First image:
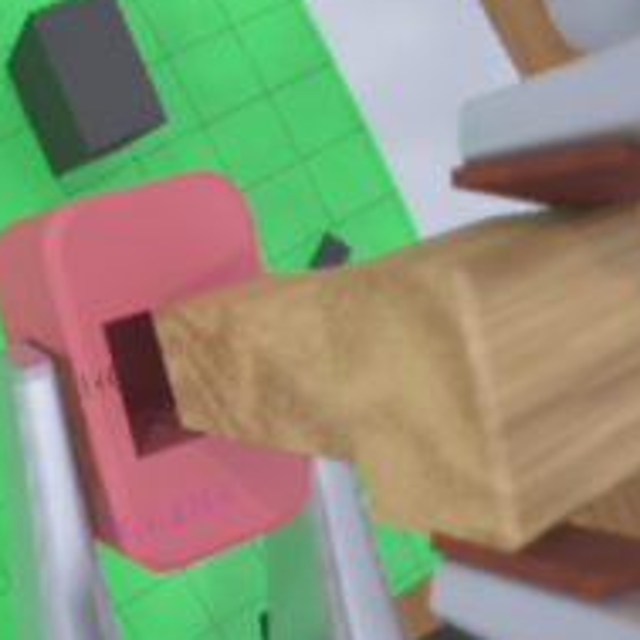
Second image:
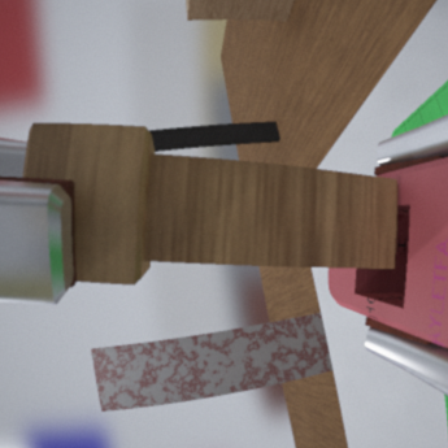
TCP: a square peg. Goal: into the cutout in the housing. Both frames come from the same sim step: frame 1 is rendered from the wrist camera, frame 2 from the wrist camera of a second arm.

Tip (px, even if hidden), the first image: [217, 349]
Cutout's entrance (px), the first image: [182, 371]
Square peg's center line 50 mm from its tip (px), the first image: [437, 360]
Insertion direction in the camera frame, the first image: [-0.42, 0.00, 0.91]
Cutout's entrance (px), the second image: [379, 254]
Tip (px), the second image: [376, 225]
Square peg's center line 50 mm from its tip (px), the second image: [144, 210]
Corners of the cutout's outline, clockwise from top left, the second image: [359, 210], [410, 204], [403, 308], [354, 293]
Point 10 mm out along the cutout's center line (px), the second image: [340, 252]
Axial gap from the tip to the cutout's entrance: 0 mm
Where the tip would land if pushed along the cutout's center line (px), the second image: [377, 225]
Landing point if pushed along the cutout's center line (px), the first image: [216, 349]

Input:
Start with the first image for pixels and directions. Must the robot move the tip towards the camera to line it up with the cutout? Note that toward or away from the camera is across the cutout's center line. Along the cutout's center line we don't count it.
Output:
Yes

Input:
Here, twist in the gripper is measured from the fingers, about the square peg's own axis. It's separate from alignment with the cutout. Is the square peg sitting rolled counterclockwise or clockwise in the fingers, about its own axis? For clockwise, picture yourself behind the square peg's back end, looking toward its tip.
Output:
Counterclockwise

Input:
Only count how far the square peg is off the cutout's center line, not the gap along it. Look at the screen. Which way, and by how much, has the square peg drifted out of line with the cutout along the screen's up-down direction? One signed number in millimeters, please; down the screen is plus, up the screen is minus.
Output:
-4 mm

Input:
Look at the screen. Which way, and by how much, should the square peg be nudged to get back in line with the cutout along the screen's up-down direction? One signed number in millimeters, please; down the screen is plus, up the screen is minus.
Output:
+4 mm

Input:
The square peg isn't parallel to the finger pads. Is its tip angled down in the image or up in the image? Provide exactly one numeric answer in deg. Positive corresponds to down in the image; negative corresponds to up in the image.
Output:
+1

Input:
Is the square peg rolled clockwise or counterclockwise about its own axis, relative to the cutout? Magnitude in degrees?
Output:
Counterclockwise, 1 degree
